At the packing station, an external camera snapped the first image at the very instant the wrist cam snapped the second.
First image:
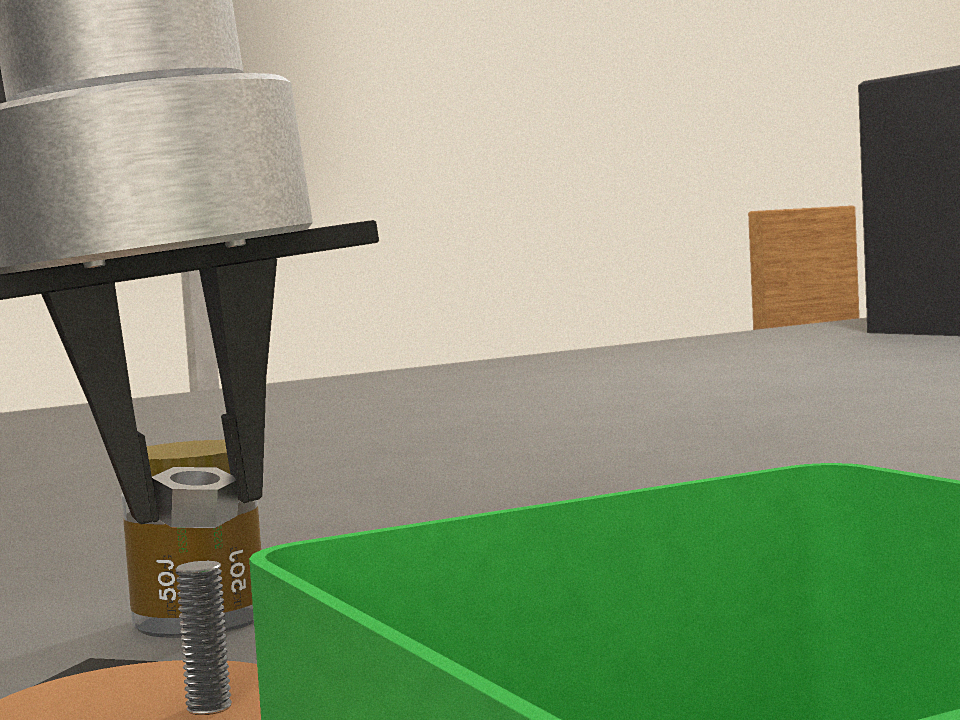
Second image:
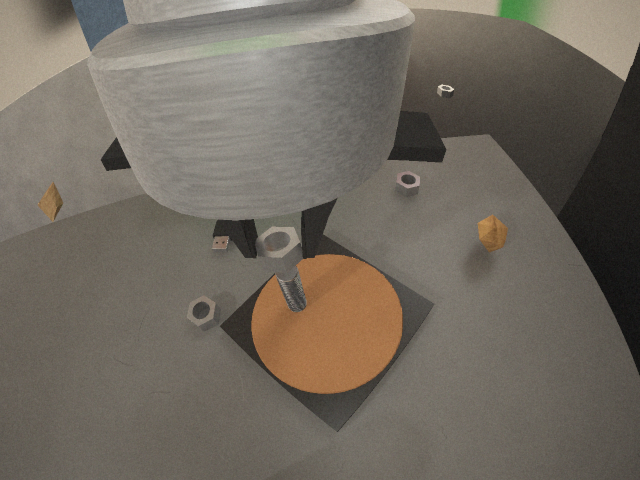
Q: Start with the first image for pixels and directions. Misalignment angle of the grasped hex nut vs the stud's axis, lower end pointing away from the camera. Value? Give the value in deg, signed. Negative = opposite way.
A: 9

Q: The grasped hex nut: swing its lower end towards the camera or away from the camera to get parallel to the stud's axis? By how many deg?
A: 9° towards

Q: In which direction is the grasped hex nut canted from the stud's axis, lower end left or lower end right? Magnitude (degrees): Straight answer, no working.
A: 6° left
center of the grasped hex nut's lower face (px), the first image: (193, 515)
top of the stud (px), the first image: (198, 565)
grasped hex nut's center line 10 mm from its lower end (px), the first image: (195, 478)
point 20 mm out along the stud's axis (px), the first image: (192, 489)
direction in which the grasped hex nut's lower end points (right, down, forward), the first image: [-0.07, 0.98, 0.21]
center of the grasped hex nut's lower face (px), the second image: (281, 257)
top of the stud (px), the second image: (286, 271)
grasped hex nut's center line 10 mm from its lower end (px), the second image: (276, 241)
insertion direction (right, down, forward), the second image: [0.09, 0.61, 0.79]
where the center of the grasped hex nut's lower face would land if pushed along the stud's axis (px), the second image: (286, 271)
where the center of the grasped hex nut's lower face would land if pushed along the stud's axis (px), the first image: (197, 565)

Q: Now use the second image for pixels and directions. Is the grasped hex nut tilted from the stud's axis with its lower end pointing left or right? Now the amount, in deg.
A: 1° right

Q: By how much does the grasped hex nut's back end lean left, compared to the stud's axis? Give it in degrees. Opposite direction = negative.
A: 1
